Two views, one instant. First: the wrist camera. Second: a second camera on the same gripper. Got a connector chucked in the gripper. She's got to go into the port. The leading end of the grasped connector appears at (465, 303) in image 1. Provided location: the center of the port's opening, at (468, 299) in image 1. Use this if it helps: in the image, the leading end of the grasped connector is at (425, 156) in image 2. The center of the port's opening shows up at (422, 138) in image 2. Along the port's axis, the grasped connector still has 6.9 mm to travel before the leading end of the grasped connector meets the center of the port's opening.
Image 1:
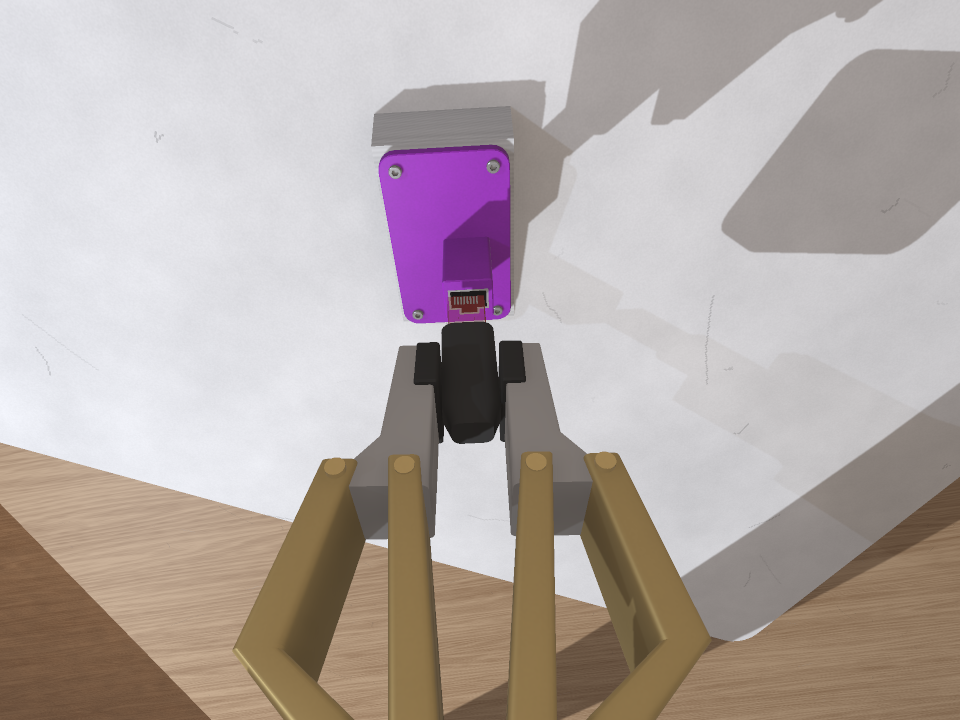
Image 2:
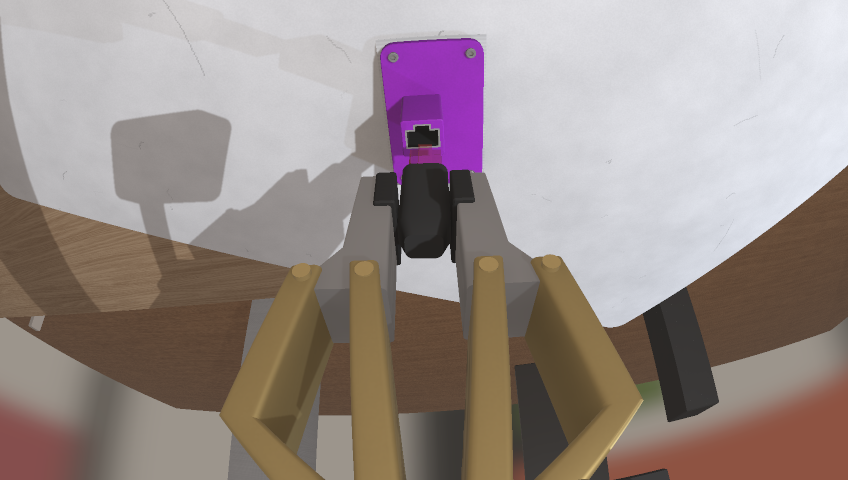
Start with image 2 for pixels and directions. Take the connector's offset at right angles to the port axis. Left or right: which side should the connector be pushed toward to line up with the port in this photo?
left
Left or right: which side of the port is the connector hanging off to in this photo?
right
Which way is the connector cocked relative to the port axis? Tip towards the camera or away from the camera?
away
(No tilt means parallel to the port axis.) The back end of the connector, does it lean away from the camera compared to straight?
No
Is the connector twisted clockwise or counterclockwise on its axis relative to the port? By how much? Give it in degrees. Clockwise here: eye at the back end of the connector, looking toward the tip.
2° clockwise
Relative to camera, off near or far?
Far
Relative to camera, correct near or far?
Near
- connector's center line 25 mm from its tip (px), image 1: (468, 360)
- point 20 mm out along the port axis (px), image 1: (469, 340)
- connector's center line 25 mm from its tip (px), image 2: (425, 194)
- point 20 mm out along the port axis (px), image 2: (423, 166)
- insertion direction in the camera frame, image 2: [-0.01, -0.68, 0.73]
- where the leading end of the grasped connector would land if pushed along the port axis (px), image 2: (425, 147)
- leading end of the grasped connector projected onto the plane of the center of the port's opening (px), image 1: (465, 290)
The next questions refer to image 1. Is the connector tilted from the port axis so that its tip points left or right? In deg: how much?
1° left
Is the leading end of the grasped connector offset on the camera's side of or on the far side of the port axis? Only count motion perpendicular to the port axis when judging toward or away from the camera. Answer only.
camera's side
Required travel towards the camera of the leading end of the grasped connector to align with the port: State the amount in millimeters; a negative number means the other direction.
-4
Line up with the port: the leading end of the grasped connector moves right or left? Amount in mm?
1 mm right
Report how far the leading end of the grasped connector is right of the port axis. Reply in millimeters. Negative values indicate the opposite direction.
-1
